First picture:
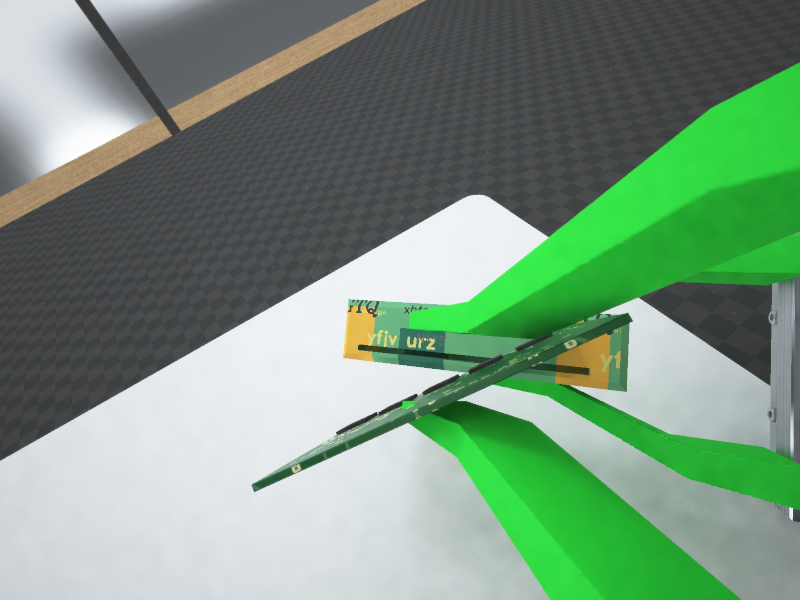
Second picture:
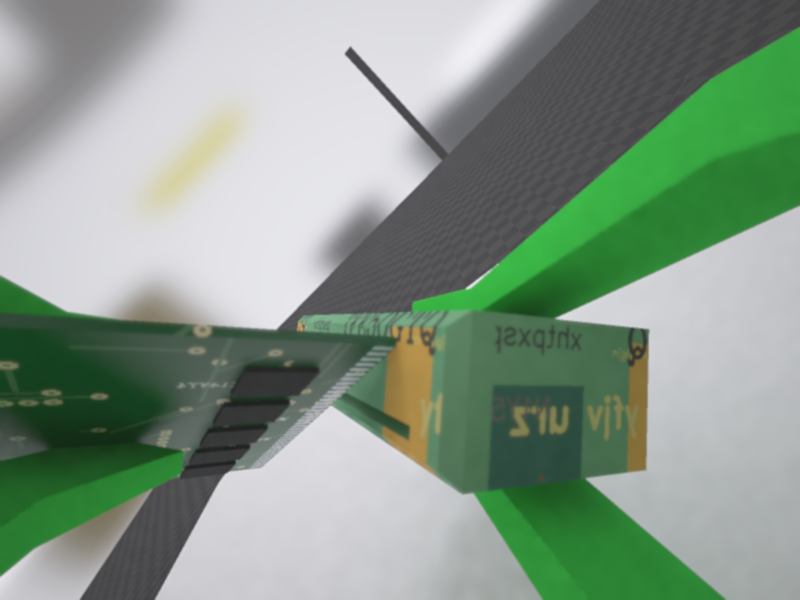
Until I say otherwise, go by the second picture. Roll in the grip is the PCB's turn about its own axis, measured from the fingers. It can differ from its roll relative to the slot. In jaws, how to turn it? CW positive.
+31°

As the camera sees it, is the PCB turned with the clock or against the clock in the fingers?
against

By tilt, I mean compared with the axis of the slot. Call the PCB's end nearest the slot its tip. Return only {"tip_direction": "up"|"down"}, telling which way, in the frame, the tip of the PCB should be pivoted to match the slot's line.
{"tip_direction": "down"}

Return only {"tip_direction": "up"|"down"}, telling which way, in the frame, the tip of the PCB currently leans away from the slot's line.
{"tip_direction": "up"}

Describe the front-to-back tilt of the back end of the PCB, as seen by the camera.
Leaning toward the camera

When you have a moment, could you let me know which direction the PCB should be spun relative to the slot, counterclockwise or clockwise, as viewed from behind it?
Clockwise

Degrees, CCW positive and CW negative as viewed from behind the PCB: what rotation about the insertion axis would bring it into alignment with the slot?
-31°

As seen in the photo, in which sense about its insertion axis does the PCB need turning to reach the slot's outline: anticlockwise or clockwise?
clockwise

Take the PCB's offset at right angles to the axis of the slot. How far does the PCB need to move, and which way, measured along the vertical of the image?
7 mm toward the top

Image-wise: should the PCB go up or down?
Up
